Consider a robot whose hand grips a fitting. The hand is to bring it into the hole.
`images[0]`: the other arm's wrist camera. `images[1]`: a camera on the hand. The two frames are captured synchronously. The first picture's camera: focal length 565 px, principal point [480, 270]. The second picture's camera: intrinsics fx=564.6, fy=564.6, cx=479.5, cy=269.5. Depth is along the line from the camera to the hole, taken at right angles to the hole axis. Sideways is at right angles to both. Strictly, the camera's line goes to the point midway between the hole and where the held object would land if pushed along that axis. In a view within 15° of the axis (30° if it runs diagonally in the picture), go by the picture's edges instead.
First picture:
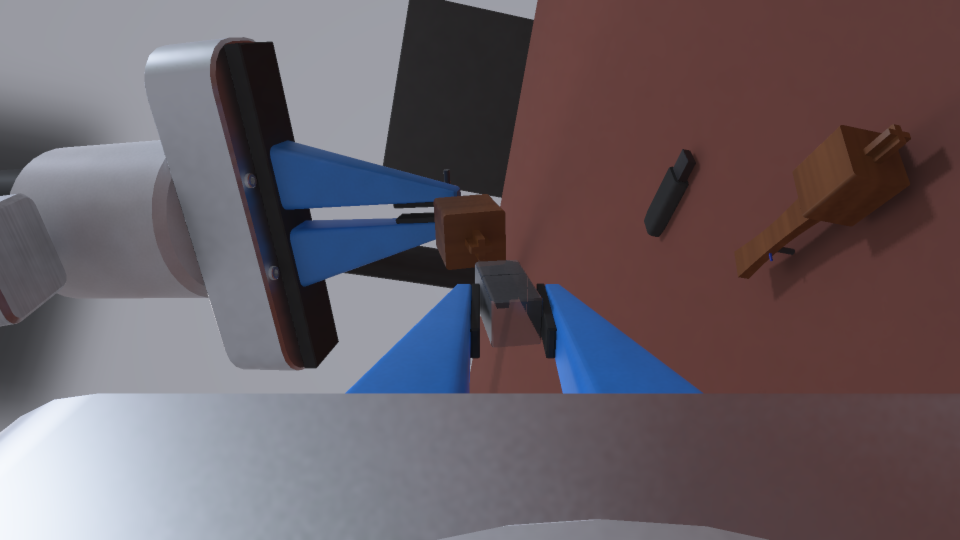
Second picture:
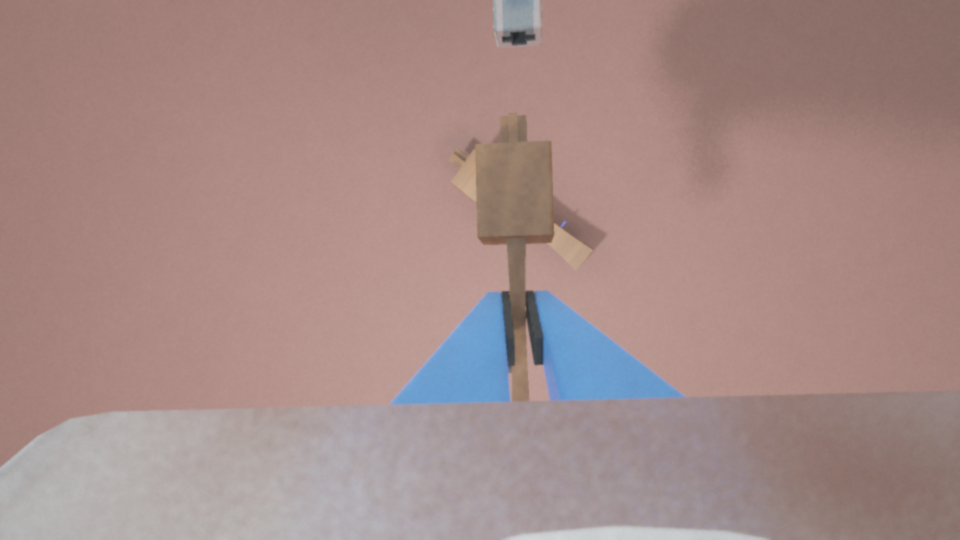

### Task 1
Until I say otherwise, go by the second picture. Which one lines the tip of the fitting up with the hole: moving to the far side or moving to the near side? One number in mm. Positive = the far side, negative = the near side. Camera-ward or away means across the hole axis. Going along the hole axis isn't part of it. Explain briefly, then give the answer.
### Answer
The second picture: tip at [513, 117], hole at [518, 38]
The first picture: tip at [481, 249], hole at [496, 280]
Let g be the gap along the axis, d the offset away from the second picture's camera, and s the offset to the right in the second picture
s ≈ -1.8 mm
In the second picture it looks 16.9 mm out along the axis: 0.93 g + 0.37 d = 16.9
In the first picture it looks 0.0 mm across the axis (right is positive): 0.93 d - 0.37 s = 0.0
Solving: g = 18.5 mm, d = -0.7 mm
So: 0.7

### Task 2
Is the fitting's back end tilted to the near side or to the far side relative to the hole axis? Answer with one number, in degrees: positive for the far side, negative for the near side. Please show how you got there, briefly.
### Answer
Tip at [513, 117]
50 mm back along its center line: [518, 331]
If it were straight, that would be at [519, 330]
The difference has a component of 1.4 px to the near side
At about 0.48 px/mm, that's 1.4 / 0.48 = 2.9 mm
Its back end leans asin(2.9 / 50) = 3° that way, so its tip points to the far side
So: -3

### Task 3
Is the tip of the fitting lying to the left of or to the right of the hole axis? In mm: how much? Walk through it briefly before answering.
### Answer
Tip at [513, 117], hole at [518, 38]
Gap along the axis ≈ 18.6 mm
Pushed straight in, it lands at [510, 37]
Its miss has a component of 7.9 px left
Scale that way ≈ 4.27 px/mm
Offset = 7.9 / 4.27 = 1.9 mm
So: Left, 1.9 mm

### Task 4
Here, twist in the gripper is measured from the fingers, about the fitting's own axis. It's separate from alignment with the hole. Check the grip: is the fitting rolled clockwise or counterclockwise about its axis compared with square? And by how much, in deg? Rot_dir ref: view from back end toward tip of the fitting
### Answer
Counterclockwise, 4 degrees
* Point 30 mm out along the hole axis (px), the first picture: [478, 242]
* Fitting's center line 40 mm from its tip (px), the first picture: [456, 212]
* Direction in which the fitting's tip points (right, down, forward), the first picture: [0.21, 0.35, -0.91]
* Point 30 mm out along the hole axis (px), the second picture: [522, 166]
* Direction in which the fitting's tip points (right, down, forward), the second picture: [-0.02, -1.00, 0.06]
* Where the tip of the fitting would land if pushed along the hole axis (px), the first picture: [493, 274]
